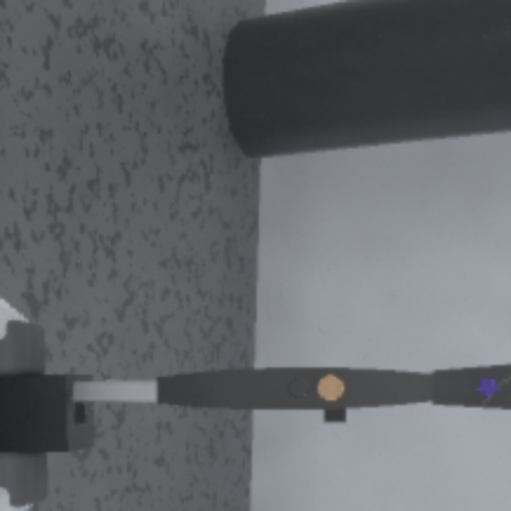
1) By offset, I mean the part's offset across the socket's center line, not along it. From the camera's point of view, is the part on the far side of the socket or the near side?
The near side
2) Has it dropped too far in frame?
No
